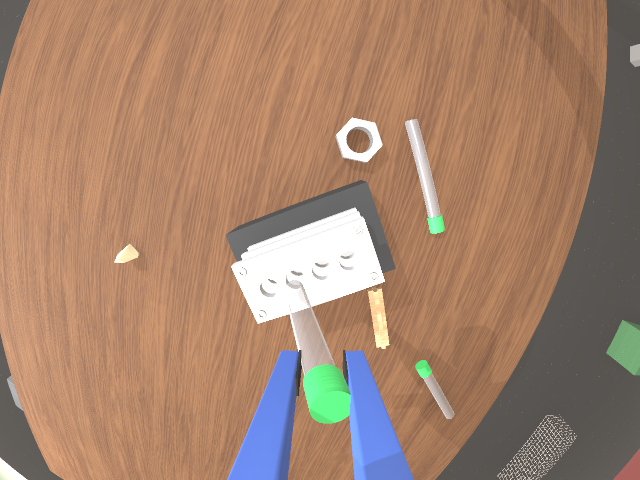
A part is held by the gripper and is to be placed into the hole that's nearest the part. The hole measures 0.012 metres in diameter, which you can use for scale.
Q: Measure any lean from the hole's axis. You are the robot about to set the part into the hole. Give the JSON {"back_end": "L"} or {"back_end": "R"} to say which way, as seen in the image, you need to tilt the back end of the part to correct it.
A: {"back_end": "L"}
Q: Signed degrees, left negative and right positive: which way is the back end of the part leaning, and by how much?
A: +11.0°
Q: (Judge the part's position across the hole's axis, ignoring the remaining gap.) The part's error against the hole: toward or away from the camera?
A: Away
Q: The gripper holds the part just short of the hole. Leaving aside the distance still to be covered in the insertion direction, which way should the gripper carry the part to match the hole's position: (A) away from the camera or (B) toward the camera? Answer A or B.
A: B
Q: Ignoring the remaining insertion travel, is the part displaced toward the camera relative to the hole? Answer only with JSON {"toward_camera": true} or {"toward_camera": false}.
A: {"toward_camera": false}
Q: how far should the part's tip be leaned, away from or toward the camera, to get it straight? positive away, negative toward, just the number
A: -3.1°
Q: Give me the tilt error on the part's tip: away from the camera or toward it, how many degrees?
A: Away from the camera, 3.1°
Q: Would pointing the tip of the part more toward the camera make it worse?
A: No
